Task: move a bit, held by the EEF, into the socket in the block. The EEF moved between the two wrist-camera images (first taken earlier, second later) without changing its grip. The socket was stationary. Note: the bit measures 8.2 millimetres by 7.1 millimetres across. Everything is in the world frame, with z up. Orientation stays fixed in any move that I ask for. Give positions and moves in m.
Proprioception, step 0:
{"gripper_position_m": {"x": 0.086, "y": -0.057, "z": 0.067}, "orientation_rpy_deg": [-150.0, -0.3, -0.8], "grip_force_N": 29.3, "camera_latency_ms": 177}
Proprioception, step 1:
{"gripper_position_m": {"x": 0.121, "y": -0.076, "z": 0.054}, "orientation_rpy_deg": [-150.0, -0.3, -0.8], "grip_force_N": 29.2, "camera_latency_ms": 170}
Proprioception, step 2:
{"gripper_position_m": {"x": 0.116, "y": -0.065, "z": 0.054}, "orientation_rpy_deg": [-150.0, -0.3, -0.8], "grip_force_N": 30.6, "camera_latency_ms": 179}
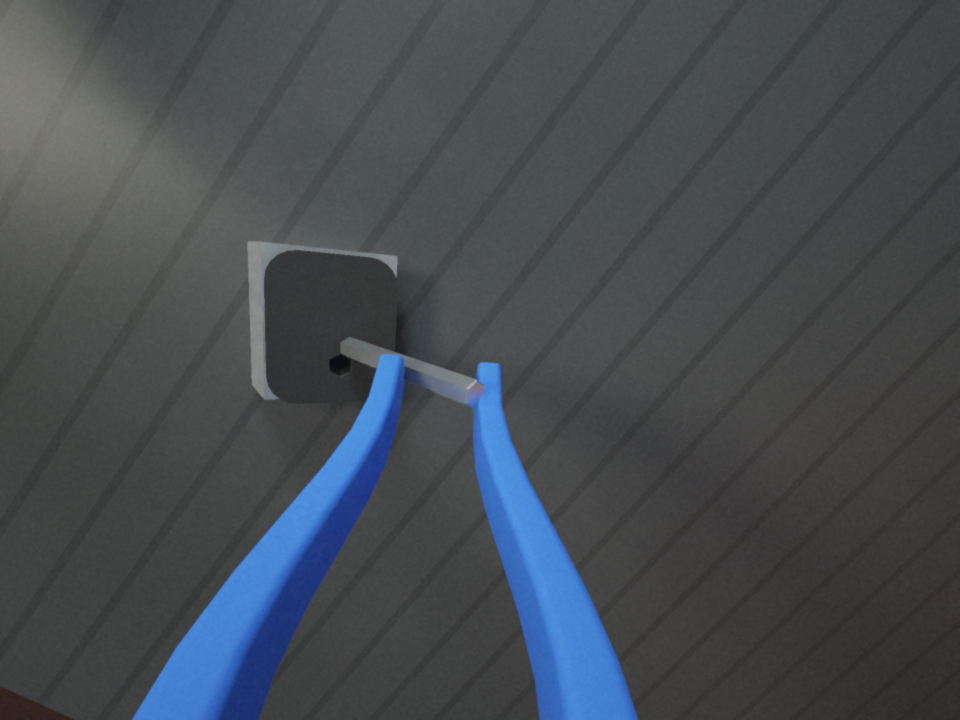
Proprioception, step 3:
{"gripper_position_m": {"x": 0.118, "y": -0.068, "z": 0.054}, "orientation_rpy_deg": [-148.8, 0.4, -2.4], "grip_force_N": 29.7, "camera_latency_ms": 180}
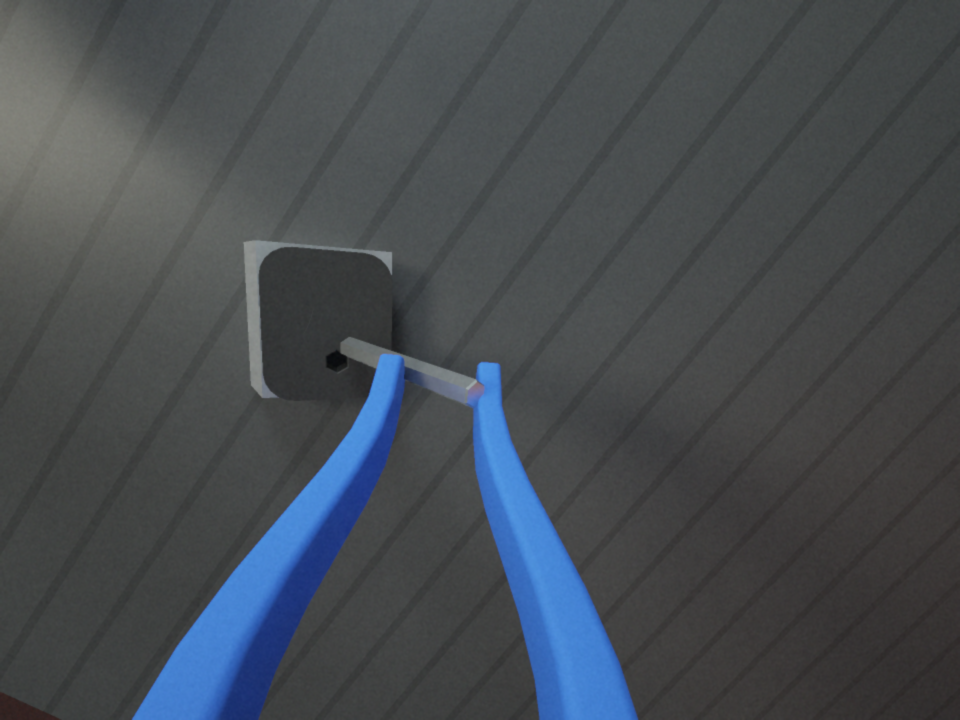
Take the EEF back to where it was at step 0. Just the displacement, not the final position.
{"x": -0.032, "y": 0.011, "z": 0.013}
